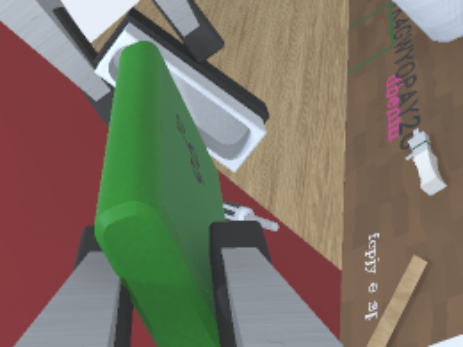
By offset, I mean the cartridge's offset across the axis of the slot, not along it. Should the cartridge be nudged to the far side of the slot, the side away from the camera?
Yes
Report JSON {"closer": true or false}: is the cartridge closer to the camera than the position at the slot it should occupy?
{"closer": true}
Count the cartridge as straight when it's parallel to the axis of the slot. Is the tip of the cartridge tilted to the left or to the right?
The tip is tilted to the left.
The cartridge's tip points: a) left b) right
a
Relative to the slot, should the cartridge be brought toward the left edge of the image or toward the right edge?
It should be brought toward the right edge.
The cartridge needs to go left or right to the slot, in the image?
Right
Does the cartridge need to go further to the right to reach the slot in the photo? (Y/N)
Y
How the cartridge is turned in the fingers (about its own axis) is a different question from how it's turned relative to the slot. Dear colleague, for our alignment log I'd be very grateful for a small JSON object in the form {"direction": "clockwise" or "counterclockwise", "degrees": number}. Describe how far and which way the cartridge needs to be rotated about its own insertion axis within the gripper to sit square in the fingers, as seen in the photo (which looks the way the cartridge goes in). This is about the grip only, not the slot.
{"direction": "clockwise", "degrees": 22.8}
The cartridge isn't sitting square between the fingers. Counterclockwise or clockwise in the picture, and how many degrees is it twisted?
Counterclockwise, 22.8°
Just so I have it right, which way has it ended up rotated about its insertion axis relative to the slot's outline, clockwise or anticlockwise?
Clockwise
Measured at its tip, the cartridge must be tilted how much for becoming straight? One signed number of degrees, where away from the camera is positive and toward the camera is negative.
+8.0°
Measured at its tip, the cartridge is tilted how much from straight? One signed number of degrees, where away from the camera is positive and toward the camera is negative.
-8.0°
